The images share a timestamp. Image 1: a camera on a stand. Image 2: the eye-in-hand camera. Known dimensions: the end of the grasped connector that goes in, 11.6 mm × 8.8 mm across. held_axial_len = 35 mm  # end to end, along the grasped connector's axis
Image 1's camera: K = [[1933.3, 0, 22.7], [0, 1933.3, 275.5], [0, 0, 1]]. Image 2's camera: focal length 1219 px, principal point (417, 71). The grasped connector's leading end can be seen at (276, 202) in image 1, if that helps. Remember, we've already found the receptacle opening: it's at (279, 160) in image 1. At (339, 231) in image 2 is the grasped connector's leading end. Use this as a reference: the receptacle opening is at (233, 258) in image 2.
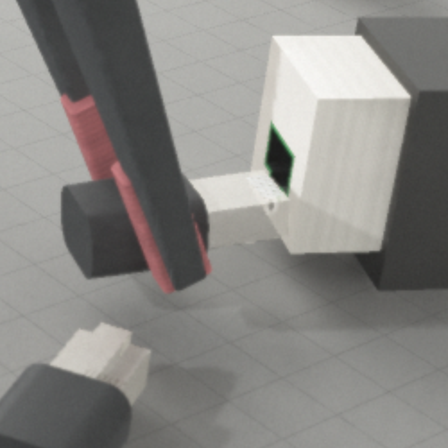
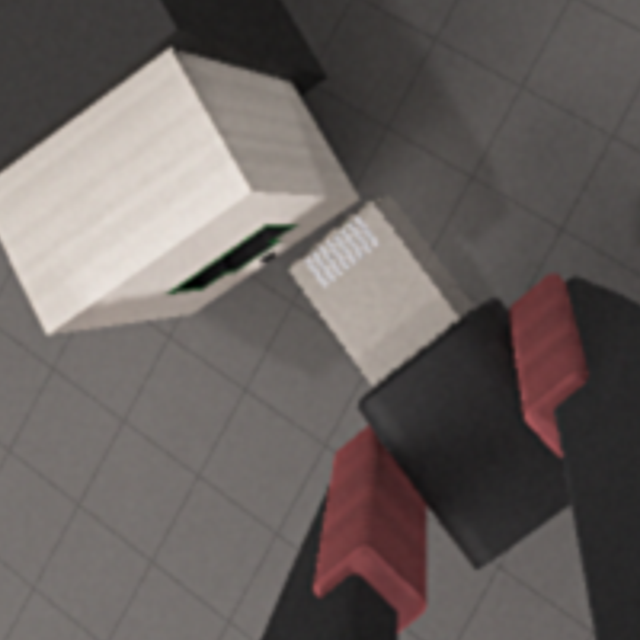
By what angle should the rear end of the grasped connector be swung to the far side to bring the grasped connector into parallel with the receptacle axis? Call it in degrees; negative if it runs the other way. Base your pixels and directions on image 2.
-3

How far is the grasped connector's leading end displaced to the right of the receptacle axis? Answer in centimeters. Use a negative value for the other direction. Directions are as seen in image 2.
1.1

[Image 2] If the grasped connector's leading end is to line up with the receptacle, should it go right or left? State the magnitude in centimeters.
left, 1.1 cm

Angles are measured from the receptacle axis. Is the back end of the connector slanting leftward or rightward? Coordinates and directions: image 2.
It slants rightward.

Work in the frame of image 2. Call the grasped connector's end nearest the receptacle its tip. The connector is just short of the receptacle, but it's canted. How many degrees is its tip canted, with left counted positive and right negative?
+6°

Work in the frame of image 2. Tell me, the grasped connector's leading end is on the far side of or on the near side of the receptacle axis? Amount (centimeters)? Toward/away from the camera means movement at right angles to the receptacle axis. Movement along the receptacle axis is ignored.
near side, 0.2 cm

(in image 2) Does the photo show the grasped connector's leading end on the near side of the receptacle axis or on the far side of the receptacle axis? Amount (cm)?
near side, 0.2 cm
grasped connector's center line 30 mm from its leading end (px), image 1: (104, 227)
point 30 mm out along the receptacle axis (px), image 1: (109, 163)
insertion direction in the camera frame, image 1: [0.98, -0.03, 0.21]
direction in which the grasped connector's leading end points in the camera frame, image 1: [0.96, -0.15, 0.23]
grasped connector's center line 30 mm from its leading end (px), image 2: (515, 470)
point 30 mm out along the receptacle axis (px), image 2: (376, 516)
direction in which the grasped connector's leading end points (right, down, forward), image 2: [-0.60, -0.78, 0.19]
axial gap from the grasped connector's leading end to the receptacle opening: 0.4 cm
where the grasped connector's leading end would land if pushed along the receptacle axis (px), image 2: (322, 201)
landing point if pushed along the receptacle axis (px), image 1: (297, 201)
